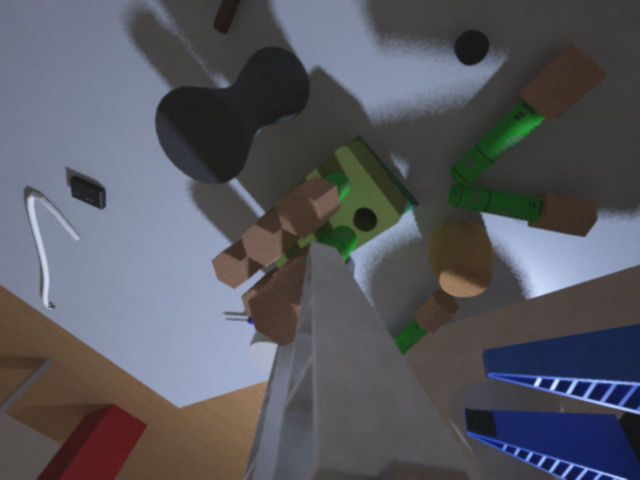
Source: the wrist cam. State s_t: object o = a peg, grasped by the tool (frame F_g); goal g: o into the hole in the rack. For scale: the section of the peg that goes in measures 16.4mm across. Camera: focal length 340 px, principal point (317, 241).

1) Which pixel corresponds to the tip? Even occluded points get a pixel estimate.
(344, 237)
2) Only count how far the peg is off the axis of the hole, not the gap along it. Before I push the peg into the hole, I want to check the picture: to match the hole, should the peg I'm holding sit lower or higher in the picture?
higher
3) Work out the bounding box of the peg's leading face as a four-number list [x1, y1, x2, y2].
[334, 227, 355, 247]
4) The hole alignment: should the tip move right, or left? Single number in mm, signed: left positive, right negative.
-4
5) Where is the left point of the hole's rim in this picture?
(352, 218)
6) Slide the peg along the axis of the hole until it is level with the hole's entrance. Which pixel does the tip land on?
(358, 221)
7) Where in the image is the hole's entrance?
(364, 219)
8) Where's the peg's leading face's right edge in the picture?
(355, 239)
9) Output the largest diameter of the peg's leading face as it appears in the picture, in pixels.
21 px
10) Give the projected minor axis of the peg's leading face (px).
19 px
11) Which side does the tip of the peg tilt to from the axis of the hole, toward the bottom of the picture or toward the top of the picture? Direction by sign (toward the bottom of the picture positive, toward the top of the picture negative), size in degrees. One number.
1
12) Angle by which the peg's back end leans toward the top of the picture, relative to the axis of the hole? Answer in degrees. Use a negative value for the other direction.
1
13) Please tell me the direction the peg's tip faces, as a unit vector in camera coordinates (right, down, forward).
[0.38, -0.38, 0.84]
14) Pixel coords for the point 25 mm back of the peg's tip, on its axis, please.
(330, 254)
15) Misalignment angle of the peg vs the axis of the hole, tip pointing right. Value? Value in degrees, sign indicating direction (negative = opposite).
0
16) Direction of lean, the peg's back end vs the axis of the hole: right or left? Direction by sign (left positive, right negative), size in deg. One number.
0
